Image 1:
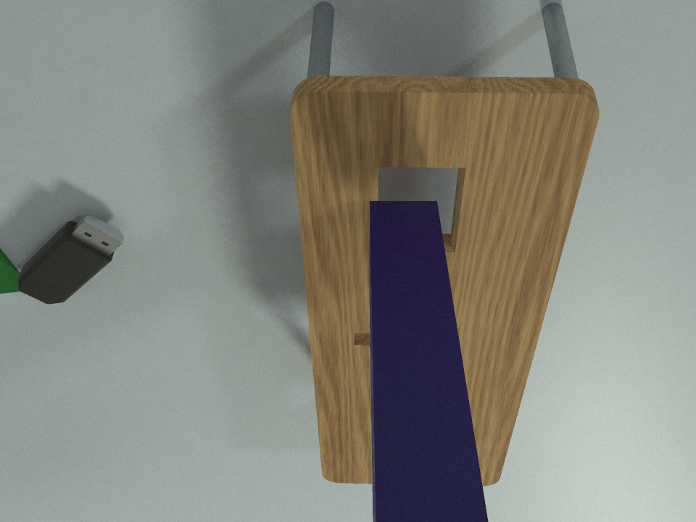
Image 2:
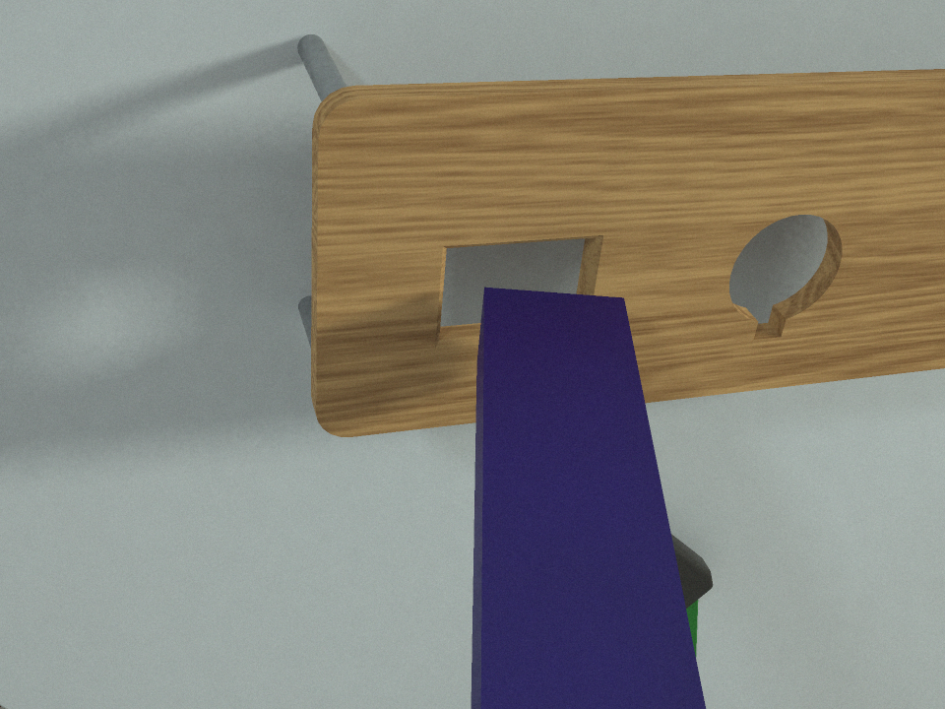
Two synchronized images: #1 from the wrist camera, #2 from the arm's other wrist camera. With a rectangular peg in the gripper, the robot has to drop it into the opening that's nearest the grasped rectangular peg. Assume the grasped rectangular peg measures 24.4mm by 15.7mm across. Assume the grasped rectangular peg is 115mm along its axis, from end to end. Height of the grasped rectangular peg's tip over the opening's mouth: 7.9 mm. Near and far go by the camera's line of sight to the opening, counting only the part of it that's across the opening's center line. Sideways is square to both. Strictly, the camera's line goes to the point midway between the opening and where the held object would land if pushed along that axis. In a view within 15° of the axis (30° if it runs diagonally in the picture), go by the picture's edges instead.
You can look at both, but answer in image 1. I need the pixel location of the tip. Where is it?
[402, 245]
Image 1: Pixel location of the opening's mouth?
[416, 211]
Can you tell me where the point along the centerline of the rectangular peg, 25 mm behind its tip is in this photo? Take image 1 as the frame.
[406, 306]
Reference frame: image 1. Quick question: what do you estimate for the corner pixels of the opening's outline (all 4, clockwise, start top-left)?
[378, 170], [461, 170], [451, 249], [377, 248]
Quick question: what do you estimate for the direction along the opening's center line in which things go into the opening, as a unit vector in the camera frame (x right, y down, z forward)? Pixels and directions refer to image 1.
[0.03, -0.77, 0.64]
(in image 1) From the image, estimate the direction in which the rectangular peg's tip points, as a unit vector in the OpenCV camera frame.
[0.01, -0.54, 0.84]
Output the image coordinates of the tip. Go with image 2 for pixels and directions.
[549, 330]
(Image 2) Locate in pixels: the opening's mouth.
[518, 292]
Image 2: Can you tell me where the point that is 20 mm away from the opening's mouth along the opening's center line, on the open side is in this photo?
[556, 354]
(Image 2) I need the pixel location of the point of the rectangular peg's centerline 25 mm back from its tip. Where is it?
[556, 413]
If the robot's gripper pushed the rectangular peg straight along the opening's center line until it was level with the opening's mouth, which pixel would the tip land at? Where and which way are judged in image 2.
[534, 307]
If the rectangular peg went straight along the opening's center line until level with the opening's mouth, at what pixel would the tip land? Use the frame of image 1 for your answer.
[401, 221]
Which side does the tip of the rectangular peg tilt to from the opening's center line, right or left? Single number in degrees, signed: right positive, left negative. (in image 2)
14
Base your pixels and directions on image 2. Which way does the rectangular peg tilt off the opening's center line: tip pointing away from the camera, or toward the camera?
Away
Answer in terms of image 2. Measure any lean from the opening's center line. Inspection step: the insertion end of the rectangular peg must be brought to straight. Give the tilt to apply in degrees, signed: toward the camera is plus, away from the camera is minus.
11°
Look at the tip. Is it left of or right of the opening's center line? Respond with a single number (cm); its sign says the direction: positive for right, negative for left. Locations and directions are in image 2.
0.1
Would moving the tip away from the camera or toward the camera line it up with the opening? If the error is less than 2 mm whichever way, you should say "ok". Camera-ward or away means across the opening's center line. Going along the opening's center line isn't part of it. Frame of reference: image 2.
Toward
